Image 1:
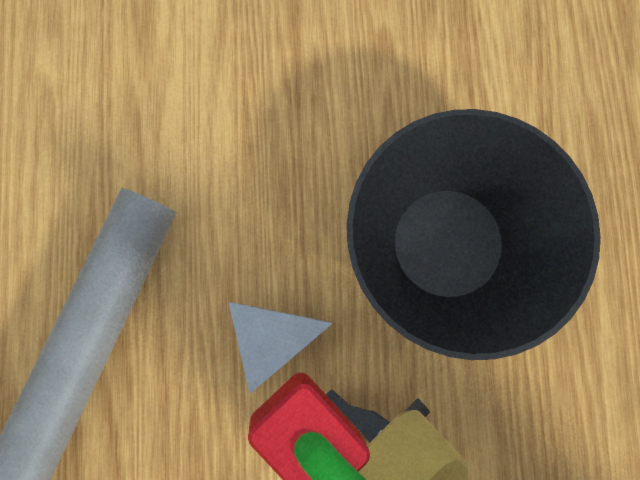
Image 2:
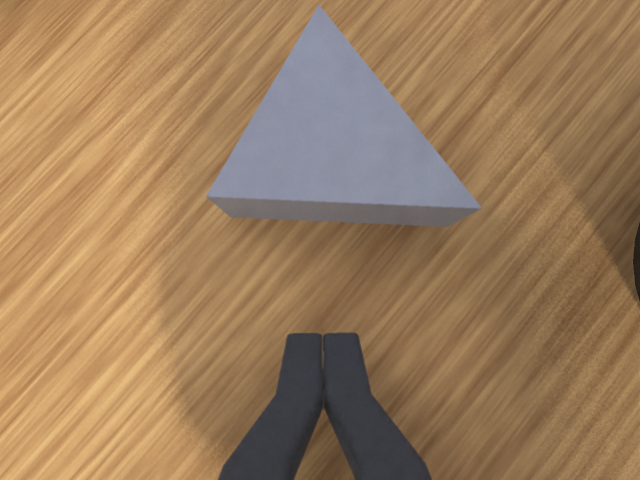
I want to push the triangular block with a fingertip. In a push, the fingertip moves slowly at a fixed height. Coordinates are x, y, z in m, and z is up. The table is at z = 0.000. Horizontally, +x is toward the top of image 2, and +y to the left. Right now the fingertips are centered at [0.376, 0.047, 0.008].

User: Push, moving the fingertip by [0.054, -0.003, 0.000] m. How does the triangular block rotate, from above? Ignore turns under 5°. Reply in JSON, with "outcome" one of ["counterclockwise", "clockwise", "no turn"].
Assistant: {"outcome": "no turn"}

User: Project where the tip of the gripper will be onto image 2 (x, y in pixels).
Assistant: [333, 155]
